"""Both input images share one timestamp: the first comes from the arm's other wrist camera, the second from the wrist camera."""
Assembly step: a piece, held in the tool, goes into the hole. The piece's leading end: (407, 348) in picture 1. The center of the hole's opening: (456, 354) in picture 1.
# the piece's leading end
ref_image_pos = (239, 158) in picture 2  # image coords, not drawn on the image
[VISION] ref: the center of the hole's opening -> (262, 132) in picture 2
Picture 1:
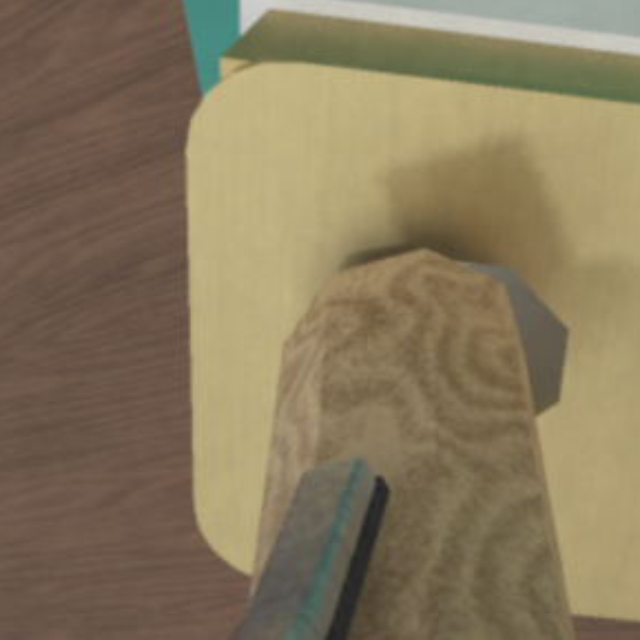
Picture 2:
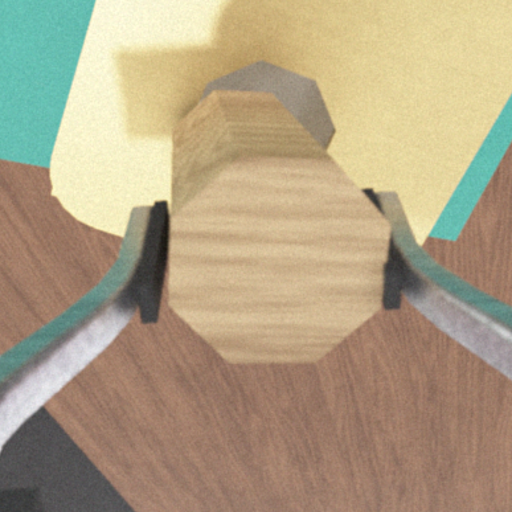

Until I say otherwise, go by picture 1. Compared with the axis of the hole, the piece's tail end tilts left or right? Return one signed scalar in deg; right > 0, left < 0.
13

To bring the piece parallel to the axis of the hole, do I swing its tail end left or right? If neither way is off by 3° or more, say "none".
left

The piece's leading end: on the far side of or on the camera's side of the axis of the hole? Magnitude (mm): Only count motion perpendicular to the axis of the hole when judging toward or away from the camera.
camera's side, 2.0 mm

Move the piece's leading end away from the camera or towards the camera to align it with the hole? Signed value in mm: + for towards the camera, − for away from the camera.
-2.0
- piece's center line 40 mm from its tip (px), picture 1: (414, 588)
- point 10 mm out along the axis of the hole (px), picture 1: (443, 401)
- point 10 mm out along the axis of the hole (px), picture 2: (263, 150)
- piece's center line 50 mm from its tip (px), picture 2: (264, 225)
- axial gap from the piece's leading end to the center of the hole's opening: 3.9 mm
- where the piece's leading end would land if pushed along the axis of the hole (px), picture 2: (239, 151)
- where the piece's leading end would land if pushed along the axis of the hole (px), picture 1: (413, 331)

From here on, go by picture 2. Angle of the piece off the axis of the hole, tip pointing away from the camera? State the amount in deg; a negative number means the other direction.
12

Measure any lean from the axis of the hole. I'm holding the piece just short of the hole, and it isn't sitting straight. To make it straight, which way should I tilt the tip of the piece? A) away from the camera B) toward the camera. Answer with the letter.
B
